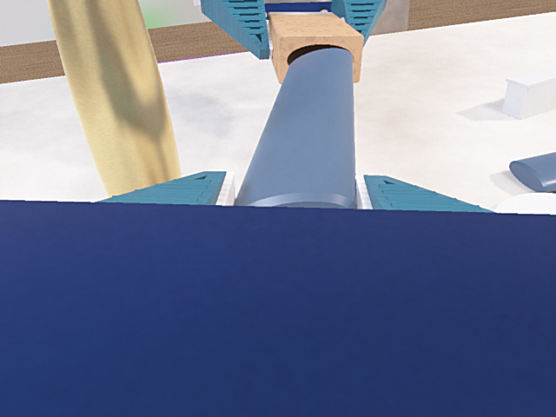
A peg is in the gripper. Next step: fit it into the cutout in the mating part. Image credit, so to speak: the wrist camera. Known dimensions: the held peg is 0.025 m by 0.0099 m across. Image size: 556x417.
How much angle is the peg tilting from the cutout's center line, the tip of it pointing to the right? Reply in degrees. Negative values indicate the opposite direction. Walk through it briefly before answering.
Tip at [320, 62]
50 mm back along its center line: [311, 108]
If it were straight, that would be at [349, 103]
The difference has a component of 36.9 px to the left
At about 3.4 px/mm, that's 36.9 / 3.4 = 10.9 mm
Its tail end leans asin(10.9 / 50) = 13° that way, so its tip points to the right
=> 13
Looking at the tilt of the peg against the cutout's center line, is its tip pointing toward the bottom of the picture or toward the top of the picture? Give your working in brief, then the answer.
Tip at [320, 62]
50 mm back along its center line: [311, 108]
If it were straight, that would be at [349, 103]
The difference has a component of 4.6 px toward the bottom of the picture
At about 3.37 px/mm, that's 4.6 / 3.37 = 1.4 mm
Its tail end leans asin(1.4 / 50) = 2° that way, so its tip points toward the top of the picture
=> Up
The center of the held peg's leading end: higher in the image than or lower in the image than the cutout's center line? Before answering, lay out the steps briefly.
Tip at [320, 62], cutout at [320, 60]
Gap along the axis ≈ 11.3 mm
Pushed straight in, it lands at [315, 56]
Its miss has a component of 4.2 px toward the top of the picture
Scale that way ≈ 2.55 px/mm
Offset = 4.2 / 2.55 = 1.6 mm
=> Higher
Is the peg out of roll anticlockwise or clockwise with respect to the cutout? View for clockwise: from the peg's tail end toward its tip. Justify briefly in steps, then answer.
Across its tip, its midline runs from [292, 69] to [348, 56]
Matched to the cutout, that would run from [291, 61] to [348, 63]
So it's rolled about 15° anticlockwise
=> Anticlockwise
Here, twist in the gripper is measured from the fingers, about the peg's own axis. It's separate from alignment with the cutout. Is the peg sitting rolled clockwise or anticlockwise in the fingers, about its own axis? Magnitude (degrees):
Anticlockwise, 15°
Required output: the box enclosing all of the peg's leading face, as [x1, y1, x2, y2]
[291, 50, 348, 74]
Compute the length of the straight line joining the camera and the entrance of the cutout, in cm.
19.7 cm
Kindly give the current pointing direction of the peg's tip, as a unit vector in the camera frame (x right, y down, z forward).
[0.12, -0.53, 0.84]
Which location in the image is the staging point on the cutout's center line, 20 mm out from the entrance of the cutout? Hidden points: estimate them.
[329, 72]
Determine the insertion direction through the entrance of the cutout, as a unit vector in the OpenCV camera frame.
[-0.10, -0.51, 0.85]
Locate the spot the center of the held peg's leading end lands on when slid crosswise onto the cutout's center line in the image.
[325, 66]
